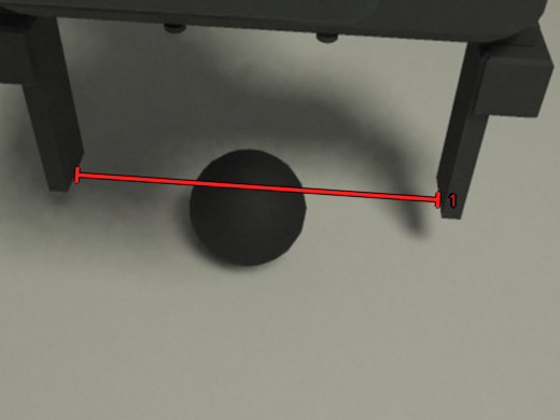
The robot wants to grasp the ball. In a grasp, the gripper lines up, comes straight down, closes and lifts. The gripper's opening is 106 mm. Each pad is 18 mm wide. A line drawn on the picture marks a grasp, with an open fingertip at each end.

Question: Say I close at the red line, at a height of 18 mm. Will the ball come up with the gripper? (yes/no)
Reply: yes
